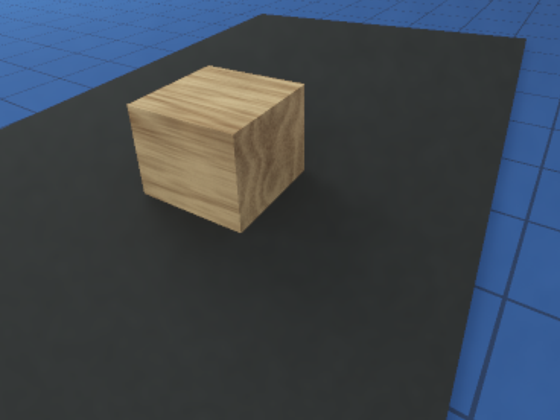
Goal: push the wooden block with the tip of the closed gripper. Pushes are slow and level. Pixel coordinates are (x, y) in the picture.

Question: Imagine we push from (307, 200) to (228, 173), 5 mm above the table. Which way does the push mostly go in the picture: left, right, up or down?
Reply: left

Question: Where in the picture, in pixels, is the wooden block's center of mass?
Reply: (222, 139)

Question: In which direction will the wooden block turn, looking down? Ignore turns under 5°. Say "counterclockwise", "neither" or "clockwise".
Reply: neither
